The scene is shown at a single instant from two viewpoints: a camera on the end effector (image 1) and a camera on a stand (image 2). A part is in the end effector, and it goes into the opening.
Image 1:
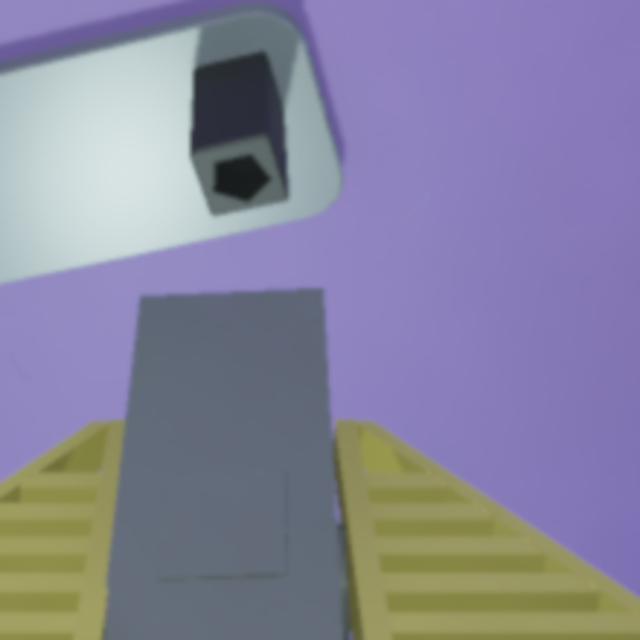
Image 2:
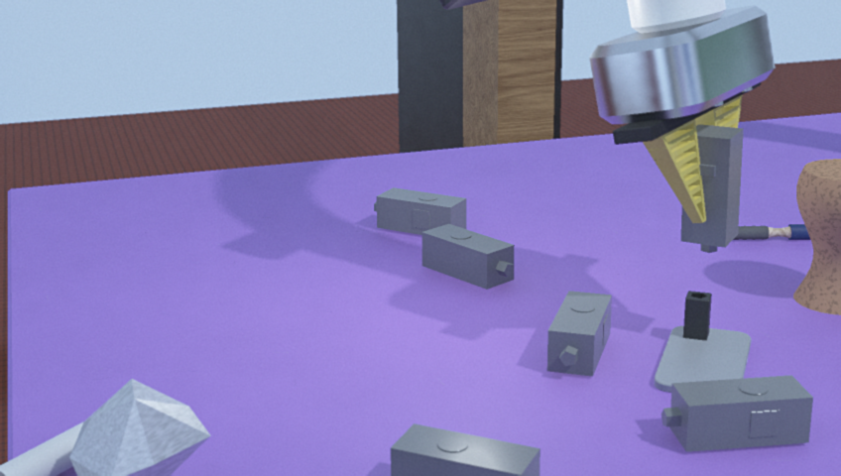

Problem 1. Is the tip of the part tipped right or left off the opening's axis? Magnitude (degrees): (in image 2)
Right, 1°
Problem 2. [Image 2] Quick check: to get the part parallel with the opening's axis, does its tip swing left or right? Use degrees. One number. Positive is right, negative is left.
-1
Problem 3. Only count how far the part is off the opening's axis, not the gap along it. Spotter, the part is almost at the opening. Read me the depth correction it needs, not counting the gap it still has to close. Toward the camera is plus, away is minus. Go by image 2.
-1.4 mm
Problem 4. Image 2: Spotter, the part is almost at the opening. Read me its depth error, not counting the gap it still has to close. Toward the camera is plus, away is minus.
+1.4 mm
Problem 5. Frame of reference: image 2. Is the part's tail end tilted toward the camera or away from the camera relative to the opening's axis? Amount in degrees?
Toward, 1°
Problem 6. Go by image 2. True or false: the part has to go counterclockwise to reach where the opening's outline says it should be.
True.
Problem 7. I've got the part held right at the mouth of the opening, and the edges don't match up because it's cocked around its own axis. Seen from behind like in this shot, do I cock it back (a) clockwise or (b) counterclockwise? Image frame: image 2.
b
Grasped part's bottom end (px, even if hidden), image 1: (239, 324)
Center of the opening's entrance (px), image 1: (239, 178)
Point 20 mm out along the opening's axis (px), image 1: (240, 285)
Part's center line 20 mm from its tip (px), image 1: (236, 461)
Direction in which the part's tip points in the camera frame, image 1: [0.02, -0.56, 0.83]
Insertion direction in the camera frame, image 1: [0.00, -0.57, 0.82]
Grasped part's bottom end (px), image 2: (708, 250)
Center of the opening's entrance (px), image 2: (698, 295)
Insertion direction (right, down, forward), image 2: [0.01, 0.95, 0.32]
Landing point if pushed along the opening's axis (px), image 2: (705, 297)
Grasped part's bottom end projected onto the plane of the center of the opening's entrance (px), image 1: (238, 200)
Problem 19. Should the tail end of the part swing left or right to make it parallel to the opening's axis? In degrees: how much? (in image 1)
Right, 1°
